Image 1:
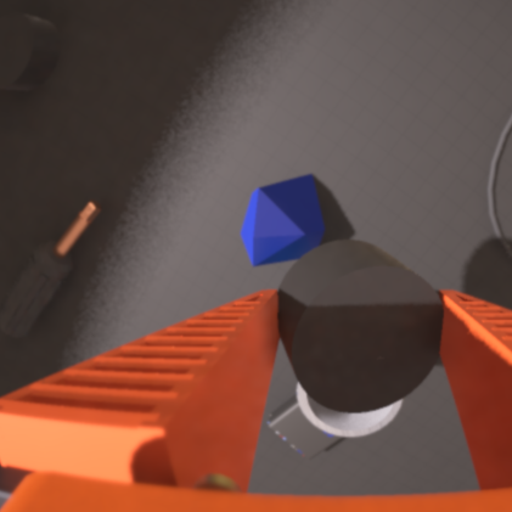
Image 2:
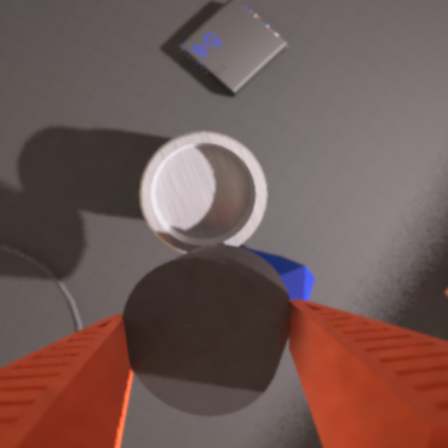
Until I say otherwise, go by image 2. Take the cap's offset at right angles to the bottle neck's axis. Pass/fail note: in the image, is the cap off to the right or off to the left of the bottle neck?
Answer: Off to the right
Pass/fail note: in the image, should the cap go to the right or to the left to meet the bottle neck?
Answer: To the left
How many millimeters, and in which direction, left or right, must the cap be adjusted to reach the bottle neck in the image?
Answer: 6.3 mm, left
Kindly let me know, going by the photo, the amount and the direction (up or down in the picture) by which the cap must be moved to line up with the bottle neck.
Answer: Up, 37.7 mm
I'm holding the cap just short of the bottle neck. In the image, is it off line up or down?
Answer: down
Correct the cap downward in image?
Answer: No
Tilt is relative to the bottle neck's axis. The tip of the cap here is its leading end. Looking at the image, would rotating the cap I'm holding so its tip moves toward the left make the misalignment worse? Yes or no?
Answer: No
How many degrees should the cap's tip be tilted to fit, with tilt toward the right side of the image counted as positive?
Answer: -18°
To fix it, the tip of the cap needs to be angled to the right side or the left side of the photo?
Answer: It needs to be angled to the left side.
